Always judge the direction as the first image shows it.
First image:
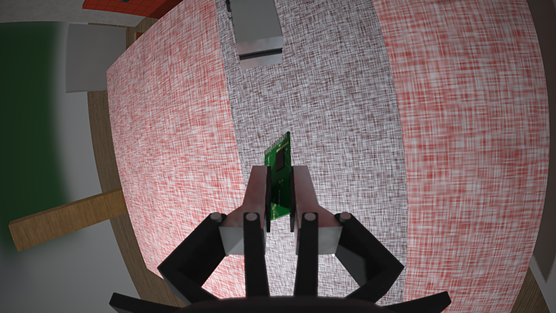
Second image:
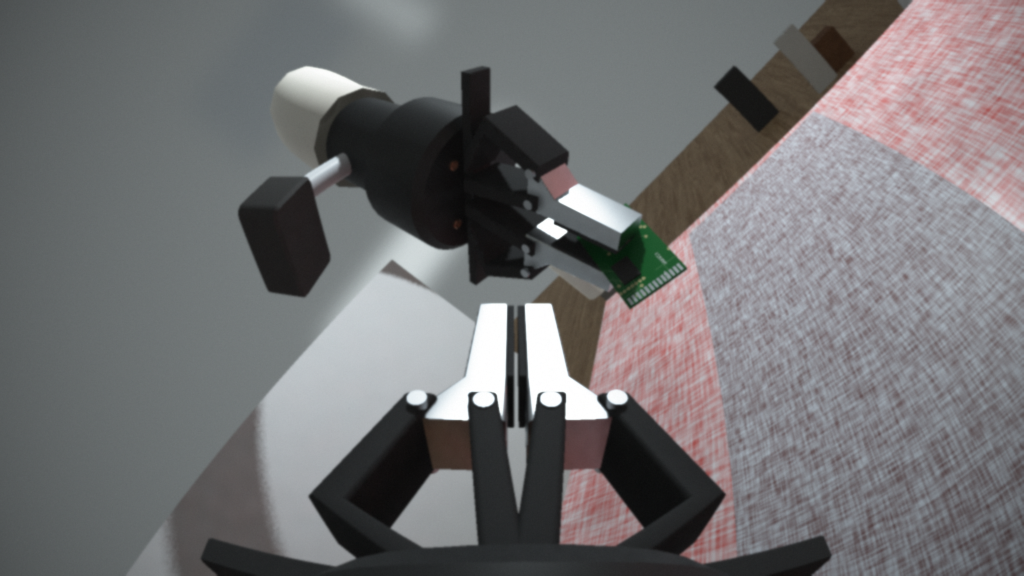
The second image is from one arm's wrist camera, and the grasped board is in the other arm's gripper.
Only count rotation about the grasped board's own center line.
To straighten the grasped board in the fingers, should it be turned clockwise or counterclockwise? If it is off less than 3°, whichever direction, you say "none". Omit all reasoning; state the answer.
Counterclockwise
